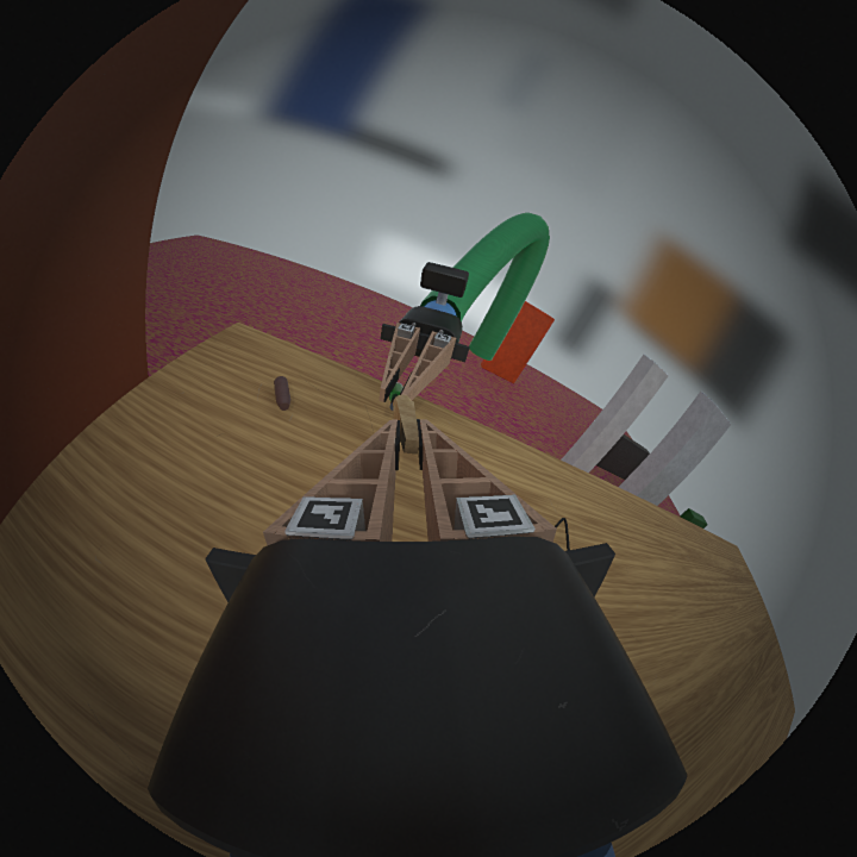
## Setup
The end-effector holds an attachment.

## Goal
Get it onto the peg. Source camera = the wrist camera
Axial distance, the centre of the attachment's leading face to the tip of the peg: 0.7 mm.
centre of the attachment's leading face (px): [402, 403]
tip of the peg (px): [394, 406]
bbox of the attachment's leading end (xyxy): [392, 394, 411, 413]
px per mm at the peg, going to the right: 1.2
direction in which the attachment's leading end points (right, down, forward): [-0.11, -0.31, 0.95]
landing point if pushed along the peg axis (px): [402, 403]
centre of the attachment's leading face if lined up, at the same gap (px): [394, 407]
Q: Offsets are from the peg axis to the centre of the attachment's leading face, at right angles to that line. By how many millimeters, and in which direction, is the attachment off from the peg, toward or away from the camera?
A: 3.4 mm toward the camera
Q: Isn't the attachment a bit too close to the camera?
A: Yes
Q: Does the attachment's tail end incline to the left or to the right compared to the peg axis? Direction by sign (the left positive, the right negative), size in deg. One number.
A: -4
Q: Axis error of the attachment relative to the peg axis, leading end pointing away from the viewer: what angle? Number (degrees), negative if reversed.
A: 1
